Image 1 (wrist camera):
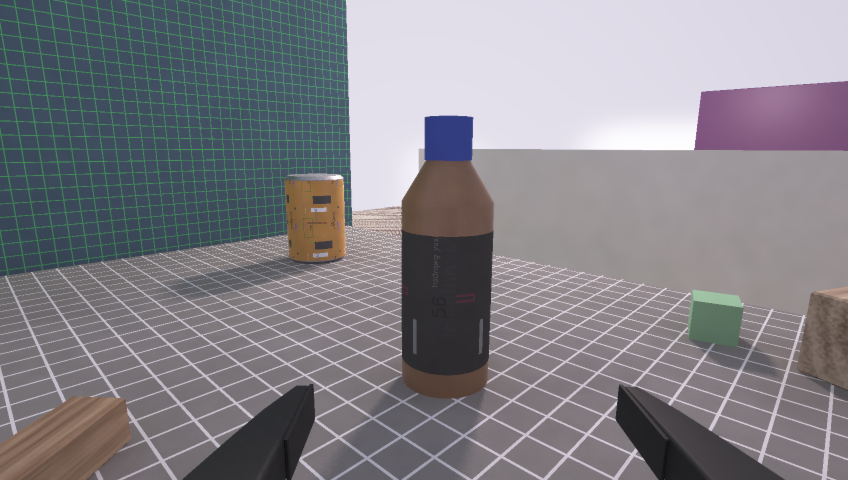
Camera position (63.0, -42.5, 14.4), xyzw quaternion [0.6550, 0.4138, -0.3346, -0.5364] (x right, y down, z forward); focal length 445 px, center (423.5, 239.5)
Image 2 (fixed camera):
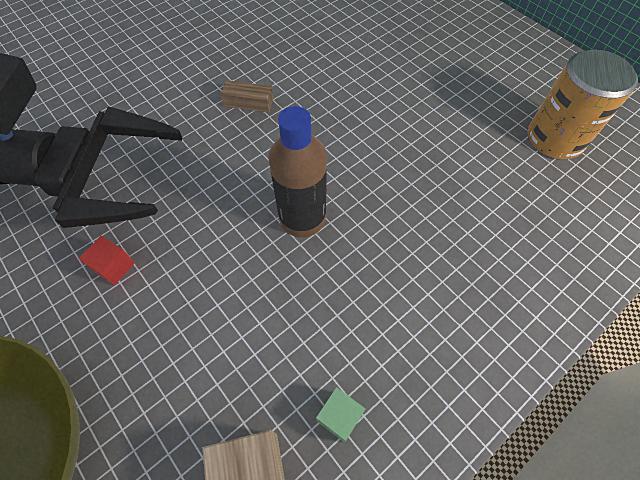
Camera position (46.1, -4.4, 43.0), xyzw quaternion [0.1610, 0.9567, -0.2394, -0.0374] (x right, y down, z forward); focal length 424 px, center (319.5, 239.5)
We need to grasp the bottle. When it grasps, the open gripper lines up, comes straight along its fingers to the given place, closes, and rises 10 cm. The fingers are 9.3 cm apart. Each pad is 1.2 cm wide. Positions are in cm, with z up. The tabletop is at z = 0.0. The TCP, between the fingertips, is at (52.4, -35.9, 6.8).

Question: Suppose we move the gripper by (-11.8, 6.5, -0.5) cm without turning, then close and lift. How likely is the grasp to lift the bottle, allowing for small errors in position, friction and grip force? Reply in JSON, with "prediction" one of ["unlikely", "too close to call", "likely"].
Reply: {"prediction": "likely"}

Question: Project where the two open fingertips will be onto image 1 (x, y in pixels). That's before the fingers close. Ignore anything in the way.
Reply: (380, 284) and (533, 285)

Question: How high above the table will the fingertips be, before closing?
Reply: 6.3 cm

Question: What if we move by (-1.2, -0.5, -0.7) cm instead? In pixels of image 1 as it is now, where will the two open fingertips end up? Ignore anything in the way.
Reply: (291, 405) and (573, 406)

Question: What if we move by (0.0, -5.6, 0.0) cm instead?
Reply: (91, 453) and (458, 454)
